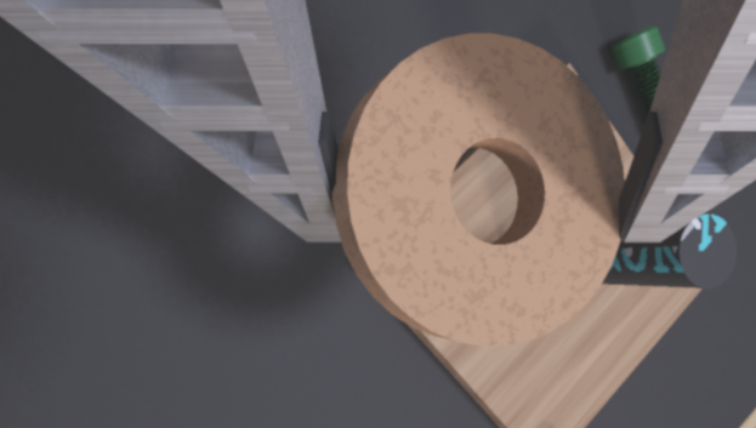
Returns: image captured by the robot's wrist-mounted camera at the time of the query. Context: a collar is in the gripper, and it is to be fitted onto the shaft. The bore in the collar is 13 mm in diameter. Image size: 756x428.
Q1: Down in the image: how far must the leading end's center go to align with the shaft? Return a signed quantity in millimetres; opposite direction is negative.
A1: 10.8
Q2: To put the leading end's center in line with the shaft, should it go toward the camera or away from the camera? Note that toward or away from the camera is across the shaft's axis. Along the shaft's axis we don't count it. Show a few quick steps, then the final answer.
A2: Leading end at [473, 197], shaft at [708, 251]
Gap along the axis ≈ 4.5 mm
Pushed straight on, it lands at [459, 200]
Its miss has a component of 242.7 px toward the camera
Scale that way ≈ 5.53 px/mm
Offset = 242.7 / 5.53 = 43.9 mm
So: away
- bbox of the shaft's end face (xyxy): [679, 214, 736, 288]
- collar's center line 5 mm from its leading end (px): [491, 193]
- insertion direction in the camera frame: [-0.40, -0.03, 0.91]
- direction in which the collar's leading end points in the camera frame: [-0.40, -0.03, 0.91]
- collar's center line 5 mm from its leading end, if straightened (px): [491, 193]
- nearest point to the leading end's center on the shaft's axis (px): [729, 251]
